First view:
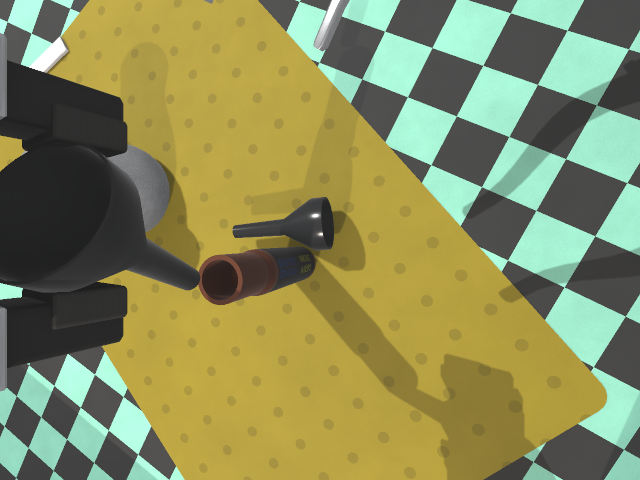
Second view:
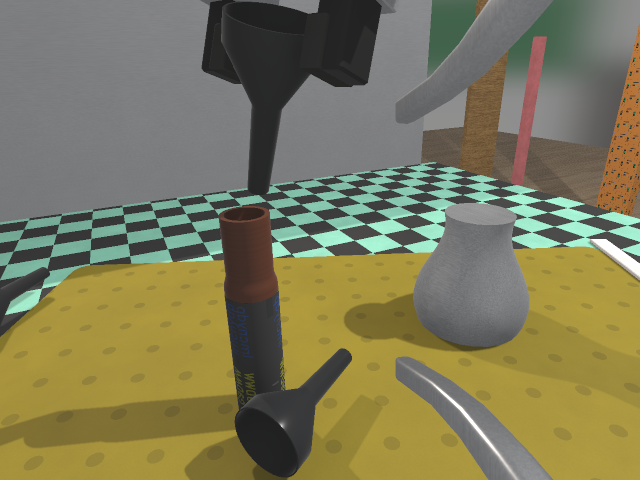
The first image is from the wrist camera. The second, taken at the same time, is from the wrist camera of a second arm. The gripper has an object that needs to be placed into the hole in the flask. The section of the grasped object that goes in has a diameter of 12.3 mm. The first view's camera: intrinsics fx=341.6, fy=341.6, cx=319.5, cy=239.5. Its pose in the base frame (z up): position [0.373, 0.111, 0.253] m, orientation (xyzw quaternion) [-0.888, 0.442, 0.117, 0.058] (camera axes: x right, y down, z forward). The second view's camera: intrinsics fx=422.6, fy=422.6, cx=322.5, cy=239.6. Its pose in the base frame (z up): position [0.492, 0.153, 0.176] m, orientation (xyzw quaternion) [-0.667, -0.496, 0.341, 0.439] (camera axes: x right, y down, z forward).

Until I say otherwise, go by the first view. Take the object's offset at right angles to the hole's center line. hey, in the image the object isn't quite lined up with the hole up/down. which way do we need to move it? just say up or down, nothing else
down
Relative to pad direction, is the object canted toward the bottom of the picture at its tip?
yes
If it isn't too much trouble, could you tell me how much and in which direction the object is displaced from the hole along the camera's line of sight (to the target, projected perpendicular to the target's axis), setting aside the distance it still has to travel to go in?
8.4 mm away from the camera
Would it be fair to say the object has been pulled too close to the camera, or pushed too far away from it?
pushed
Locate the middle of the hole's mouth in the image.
(219, 279)
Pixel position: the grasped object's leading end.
(189, 279)
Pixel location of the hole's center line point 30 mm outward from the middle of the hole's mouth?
(175, 289)
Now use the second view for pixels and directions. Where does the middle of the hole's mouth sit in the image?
(244, 213)
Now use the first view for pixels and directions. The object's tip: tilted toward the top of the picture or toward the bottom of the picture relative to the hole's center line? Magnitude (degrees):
18° down
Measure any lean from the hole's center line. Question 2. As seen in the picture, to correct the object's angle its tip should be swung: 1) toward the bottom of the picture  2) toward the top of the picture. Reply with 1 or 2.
2
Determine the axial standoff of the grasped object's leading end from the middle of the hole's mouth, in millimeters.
9.8
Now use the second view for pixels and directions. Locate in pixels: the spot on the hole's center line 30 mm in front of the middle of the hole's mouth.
(237, 147)
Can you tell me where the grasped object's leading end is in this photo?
(258, 188)
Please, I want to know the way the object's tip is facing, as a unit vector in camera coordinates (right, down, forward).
[-0.19, 0.75, 0.63]
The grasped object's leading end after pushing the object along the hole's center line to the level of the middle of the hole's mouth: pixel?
(259, 209)
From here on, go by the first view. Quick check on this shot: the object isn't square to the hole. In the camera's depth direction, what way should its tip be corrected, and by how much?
Toward the camera, 11°
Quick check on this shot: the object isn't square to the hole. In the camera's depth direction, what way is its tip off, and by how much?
Away from the camera, 11°
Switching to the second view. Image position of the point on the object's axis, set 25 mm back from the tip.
(263, 139)
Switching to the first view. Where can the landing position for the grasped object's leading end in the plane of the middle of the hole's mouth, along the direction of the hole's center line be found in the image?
(202, 276)
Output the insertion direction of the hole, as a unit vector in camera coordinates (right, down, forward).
[0.26, 0.00, 0.97]
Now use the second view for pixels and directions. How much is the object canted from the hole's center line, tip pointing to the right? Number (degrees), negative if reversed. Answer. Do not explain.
-8
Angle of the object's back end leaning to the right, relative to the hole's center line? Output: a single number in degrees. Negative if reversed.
8
